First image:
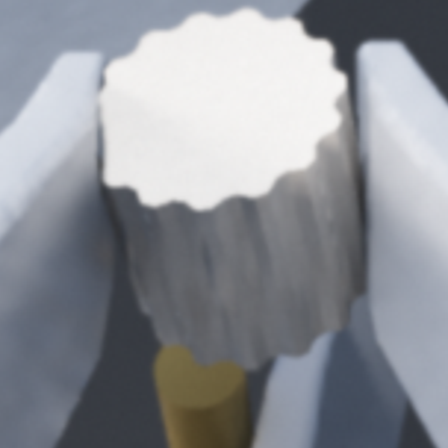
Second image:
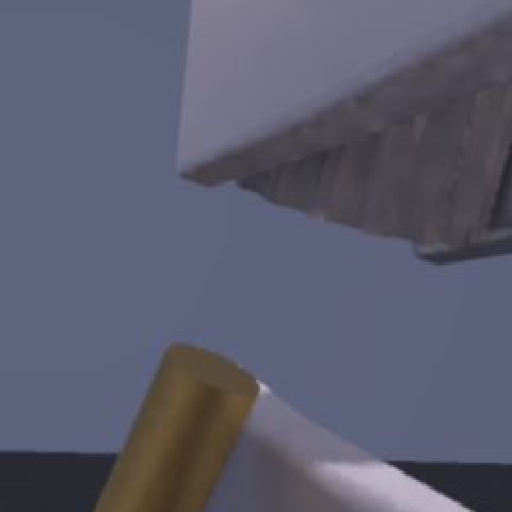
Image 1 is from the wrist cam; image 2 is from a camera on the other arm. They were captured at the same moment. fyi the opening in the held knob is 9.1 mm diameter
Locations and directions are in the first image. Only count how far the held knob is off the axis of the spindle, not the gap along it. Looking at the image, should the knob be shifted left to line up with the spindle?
Yes
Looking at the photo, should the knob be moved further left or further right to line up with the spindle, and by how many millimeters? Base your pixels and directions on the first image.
Further left, 6.8 mm
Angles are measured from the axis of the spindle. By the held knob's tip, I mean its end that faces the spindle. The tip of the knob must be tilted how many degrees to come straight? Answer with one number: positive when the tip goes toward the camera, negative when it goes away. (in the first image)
-8°
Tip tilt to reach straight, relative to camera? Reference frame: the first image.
8° away from the camera.
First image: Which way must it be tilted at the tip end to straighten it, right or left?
left
